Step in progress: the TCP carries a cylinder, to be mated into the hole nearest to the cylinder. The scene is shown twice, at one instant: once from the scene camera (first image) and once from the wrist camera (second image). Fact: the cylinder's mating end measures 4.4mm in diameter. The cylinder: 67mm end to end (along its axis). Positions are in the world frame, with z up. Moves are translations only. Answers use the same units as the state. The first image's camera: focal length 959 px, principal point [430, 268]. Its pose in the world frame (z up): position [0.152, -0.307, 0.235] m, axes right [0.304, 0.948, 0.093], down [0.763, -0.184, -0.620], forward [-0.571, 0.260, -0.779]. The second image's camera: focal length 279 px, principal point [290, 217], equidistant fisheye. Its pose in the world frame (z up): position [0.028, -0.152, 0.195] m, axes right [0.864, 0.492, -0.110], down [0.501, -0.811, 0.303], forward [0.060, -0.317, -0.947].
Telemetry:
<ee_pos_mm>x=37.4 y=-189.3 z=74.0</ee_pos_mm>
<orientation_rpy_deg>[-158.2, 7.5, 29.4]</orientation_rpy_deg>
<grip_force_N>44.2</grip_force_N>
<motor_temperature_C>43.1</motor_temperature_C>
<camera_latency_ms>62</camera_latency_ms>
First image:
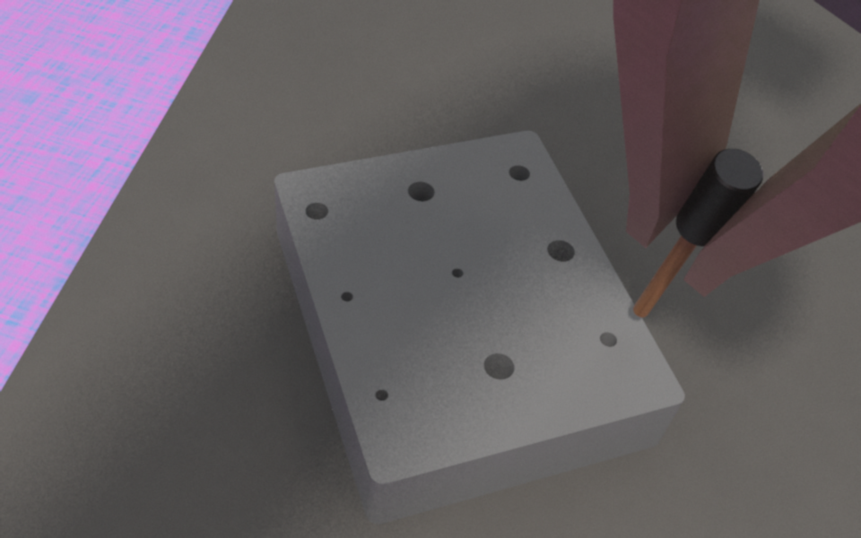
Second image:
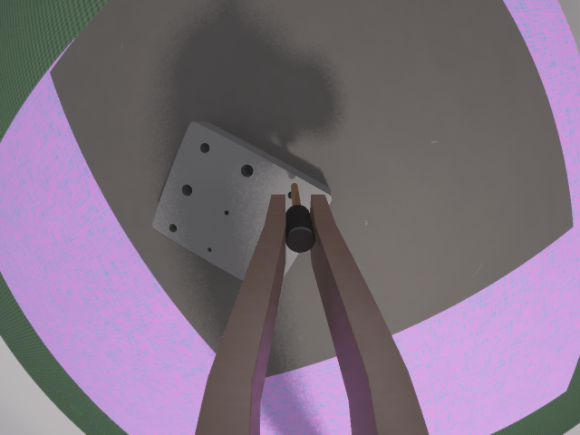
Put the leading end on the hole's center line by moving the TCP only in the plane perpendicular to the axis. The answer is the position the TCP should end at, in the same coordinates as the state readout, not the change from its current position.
x=38.9 y=-197.3 z=74.0
